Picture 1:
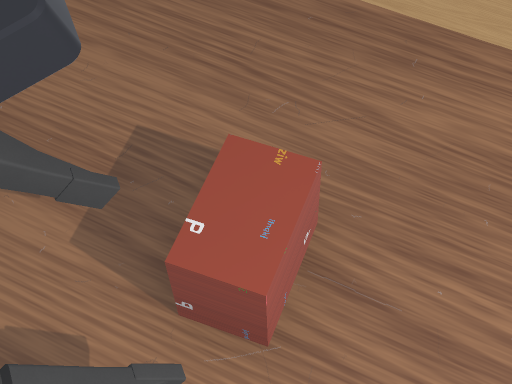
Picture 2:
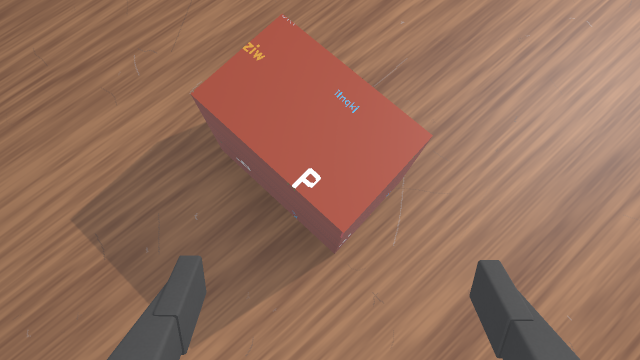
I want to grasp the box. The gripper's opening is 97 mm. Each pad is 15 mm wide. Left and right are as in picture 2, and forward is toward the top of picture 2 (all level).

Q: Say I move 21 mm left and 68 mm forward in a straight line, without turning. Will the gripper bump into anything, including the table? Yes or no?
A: Yes
